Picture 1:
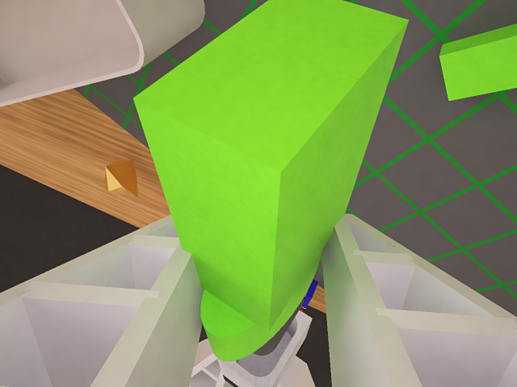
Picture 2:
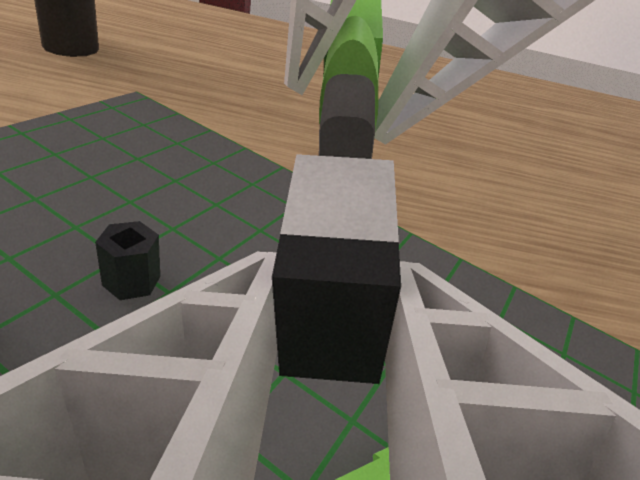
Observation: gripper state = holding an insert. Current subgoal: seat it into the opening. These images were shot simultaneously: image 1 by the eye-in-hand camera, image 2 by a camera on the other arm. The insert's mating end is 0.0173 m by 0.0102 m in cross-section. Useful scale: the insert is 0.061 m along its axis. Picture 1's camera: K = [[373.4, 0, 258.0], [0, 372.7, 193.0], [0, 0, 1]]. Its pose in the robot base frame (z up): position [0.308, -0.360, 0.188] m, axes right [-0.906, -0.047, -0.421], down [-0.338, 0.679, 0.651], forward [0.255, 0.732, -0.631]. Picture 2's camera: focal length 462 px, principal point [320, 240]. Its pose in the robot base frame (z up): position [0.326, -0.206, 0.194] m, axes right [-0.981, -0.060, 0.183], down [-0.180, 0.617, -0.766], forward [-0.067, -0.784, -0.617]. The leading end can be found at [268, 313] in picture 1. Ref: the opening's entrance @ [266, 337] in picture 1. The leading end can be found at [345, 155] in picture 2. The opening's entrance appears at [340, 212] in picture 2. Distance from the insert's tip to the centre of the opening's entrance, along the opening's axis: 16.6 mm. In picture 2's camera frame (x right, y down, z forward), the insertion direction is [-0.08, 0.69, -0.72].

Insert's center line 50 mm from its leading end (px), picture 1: [280, 149]
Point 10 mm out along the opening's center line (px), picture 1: [267, 324]
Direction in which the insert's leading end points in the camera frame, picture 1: [0.00, 0.61, 0.79]
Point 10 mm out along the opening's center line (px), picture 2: [343, 175]
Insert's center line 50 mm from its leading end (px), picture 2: [352, 50]
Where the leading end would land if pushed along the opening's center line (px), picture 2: [341, 213]
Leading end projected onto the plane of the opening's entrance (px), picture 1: [266, 337]
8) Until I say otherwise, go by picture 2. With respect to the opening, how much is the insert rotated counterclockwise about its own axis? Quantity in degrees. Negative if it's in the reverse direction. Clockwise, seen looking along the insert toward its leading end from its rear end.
0.0
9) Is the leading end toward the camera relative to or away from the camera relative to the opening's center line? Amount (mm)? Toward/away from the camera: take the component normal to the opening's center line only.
Away, 0.2 mm
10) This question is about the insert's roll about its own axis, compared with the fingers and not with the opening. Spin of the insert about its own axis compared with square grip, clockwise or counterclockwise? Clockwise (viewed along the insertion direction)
Clockwise
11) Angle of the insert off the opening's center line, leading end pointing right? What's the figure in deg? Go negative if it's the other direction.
0.0
